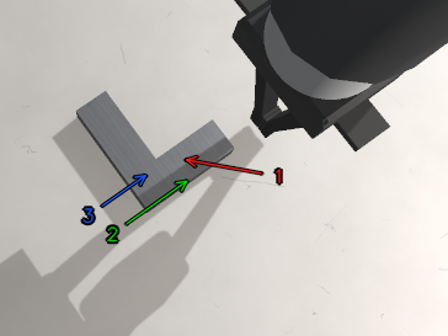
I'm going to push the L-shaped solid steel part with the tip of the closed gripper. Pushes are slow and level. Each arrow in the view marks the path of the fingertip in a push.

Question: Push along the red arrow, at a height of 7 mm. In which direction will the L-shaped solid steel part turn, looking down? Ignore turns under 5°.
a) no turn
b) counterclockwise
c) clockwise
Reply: b
